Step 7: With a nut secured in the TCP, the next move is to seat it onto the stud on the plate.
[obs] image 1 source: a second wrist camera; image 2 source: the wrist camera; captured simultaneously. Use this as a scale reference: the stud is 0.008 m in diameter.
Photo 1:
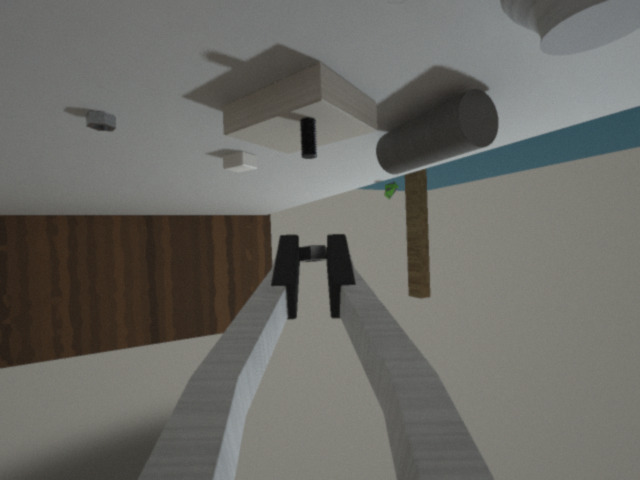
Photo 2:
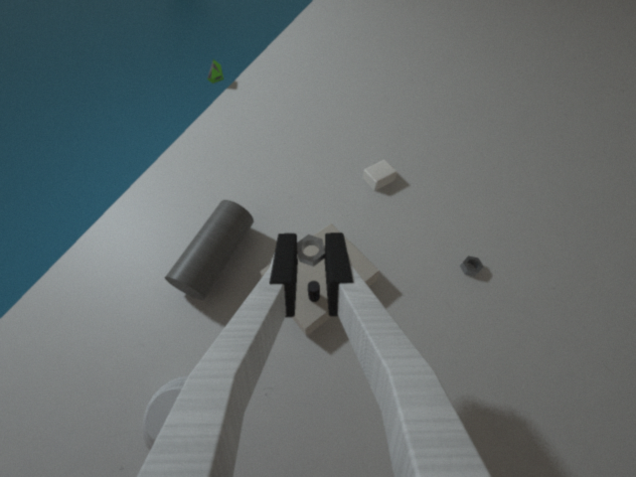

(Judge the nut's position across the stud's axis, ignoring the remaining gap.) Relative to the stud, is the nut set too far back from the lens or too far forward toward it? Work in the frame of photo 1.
Too far forward toward the lens, 2 mm.

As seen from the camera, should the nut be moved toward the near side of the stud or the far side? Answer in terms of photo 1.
far

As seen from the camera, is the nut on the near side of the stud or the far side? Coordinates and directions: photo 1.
near

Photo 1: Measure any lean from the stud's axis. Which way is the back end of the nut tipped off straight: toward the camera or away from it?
The back end is tipped toward the camera.

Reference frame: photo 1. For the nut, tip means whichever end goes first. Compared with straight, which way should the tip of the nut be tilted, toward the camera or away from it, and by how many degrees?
Toward the camera, 8.8°

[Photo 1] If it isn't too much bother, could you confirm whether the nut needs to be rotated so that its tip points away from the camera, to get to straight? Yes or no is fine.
No
